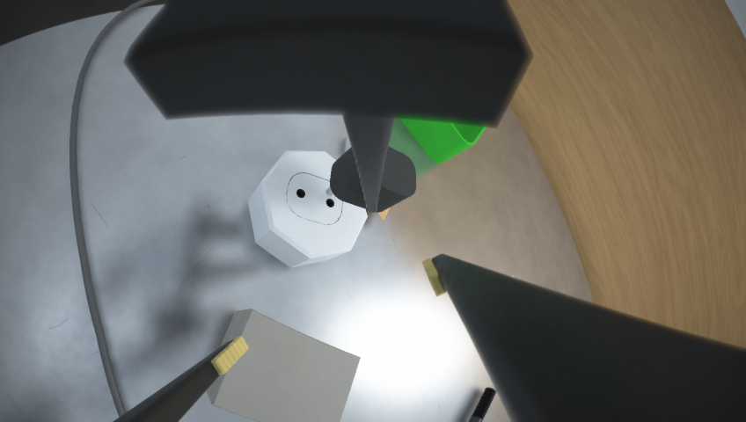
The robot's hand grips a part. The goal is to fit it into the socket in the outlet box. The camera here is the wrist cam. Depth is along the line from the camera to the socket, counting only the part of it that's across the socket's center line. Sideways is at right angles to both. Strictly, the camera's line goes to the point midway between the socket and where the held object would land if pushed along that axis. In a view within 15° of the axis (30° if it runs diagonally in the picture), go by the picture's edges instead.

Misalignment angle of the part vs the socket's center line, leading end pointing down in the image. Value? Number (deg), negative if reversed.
0.0

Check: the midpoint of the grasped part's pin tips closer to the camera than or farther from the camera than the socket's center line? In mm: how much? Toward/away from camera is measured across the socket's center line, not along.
7.8 mm farther

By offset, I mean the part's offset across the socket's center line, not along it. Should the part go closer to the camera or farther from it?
Closer

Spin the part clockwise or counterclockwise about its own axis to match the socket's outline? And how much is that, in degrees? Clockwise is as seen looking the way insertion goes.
0.2 degrees clockwise

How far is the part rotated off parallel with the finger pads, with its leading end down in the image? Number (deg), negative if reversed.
3.2

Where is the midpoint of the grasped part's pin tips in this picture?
(343, 197)

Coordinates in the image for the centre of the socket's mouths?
(315, 198)

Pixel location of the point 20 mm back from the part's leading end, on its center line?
(363, 183)

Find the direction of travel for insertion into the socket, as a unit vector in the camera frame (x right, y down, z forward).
[-0.57, 0.32, 0.75]

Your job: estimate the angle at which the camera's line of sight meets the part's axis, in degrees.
38.6

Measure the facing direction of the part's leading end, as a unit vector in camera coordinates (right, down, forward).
[-0.58, 0.33, 0.74]

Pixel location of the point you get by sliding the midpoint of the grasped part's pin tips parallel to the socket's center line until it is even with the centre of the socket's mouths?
(334, 204)

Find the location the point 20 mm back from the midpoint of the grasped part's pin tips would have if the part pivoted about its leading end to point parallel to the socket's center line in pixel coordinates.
(362, 184)
